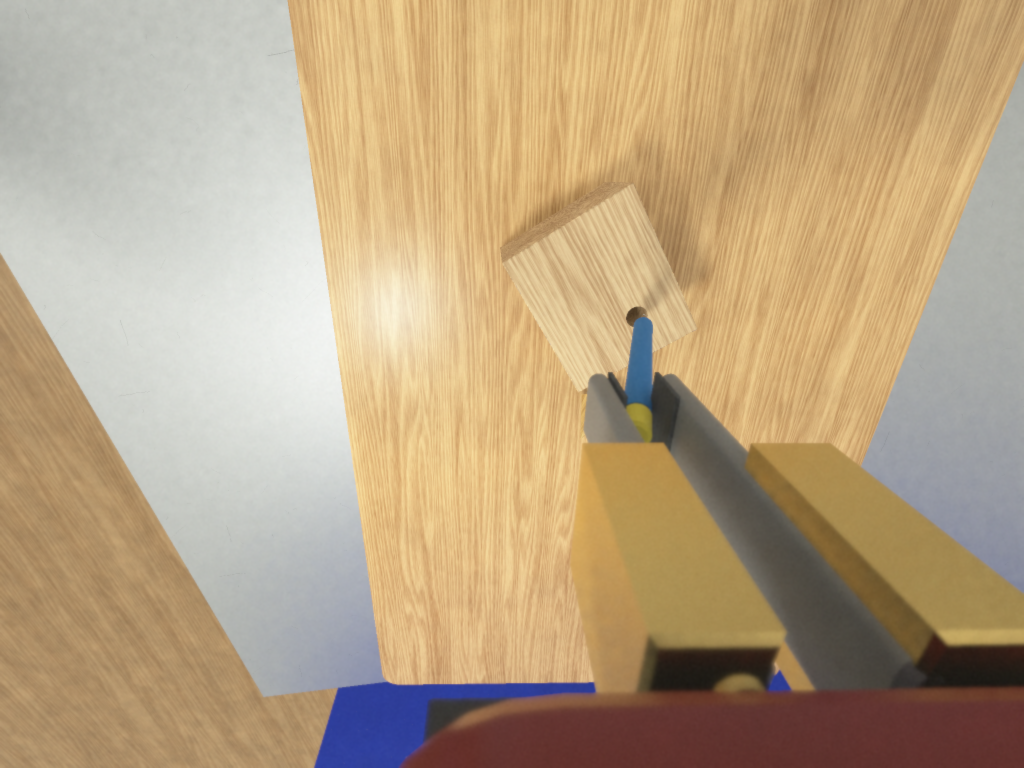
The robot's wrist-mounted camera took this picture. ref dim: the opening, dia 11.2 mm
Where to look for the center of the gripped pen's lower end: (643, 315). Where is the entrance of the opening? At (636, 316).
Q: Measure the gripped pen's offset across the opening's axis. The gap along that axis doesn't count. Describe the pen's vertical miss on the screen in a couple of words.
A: Too far up
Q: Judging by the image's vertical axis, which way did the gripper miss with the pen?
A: Up
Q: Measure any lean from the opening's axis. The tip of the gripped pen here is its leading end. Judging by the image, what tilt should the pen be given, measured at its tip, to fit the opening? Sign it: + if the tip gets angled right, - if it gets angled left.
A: -18°
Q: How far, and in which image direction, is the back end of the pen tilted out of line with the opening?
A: 18° to the left
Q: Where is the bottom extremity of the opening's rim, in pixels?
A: (635, 327)
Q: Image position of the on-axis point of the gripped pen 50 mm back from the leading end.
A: (641, 346)
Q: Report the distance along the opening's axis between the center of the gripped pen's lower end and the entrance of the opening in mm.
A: 1.7 mm
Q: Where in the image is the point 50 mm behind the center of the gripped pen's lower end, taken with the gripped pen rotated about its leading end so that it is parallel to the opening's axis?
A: (681, 348)
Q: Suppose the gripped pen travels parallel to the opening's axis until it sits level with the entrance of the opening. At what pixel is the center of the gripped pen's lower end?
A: (642, 314)
